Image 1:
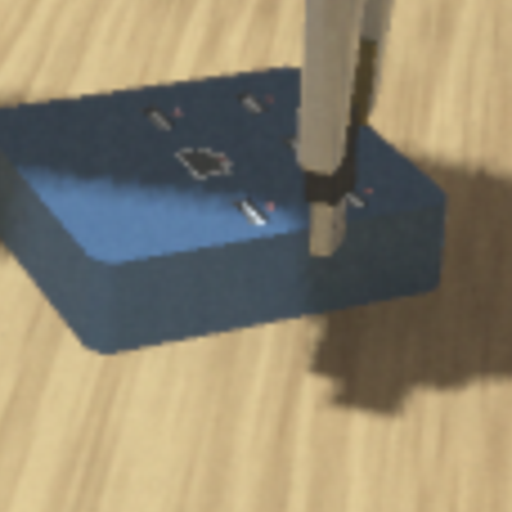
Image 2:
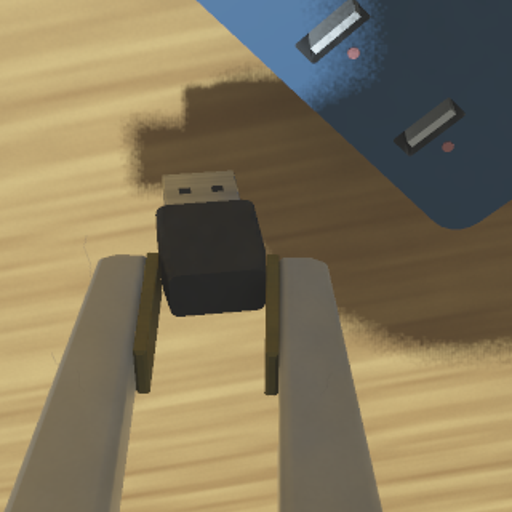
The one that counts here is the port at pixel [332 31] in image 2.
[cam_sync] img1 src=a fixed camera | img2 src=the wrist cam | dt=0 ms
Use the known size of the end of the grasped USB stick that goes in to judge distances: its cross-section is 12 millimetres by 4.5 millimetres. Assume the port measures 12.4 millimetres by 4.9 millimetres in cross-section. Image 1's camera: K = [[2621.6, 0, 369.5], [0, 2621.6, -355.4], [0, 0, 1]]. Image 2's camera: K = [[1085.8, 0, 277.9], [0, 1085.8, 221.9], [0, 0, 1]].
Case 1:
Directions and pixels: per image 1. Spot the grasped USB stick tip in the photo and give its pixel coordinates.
(327, 246)
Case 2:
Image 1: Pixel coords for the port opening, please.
(250, 211)
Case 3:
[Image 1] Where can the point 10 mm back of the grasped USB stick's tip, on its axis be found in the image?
(329, 202)
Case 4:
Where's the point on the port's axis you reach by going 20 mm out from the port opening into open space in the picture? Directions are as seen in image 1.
(255, 131)
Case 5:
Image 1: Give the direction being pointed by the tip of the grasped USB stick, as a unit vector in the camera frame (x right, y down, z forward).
[-0.05, 0.99, 0.13]
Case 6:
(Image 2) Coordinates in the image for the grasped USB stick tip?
(198, 183)
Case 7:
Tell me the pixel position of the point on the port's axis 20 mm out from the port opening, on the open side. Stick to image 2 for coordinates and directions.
(344, 94)
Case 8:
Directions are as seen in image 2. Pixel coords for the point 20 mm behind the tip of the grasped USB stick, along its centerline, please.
(210, 251)
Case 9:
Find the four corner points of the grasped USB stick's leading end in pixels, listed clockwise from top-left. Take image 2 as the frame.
(161, 174), (233, 169), (233, 192), (163, 197)
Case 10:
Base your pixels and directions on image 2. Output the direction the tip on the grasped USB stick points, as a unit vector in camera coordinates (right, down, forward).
[-0.15, -0.55, 0.82]
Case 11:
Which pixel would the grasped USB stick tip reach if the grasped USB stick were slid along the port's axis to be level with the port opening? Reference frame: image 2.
(198, 160)
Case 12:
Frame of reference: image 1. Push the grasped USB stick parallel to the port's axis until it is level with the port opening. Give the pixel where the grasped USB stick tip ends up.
(324, 276)
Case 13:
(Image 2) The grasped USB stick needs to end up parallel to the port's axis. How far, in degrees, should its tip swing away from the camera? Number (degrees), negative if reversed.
-3.0
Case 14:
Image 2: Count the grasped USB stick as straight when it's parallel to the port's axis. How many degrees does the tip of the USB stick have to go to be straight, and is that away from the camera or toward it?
3.0°, toward the camera
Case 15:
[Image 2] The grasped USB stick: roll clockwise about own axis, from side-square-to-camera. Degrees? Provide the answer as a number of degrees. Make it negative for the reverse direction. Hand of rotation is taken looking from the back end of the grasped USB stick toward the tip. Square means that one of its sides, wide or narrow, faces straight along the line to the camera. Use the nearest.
7.2
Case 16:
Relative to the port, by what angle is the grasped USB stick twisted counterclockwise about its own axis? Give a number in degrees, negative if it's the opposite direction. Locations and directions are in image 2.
-43.8
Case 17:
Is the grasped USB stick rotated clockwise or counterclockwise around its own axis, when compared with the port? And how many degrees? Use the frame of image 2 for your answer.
43.8° clockwise
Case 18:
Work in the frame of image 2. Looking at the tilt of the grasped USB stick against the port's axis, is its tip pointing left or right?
left
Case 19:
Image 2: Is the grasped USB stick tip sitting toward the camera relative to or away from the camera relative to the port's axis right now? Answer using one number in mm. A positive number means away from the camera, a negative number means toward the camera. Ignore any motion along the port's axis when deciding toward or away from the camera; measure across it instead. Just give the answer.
23
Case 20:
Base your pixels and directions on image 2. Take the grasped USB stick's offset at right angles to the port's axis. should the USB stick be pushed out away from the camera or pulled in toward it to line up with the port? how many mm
pulled in toward the camera, 23 mm
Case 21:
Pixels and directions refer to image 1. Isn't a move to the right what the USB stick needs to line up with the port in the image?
No
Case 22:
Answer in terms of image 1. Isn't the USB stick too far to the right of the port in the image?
Yes
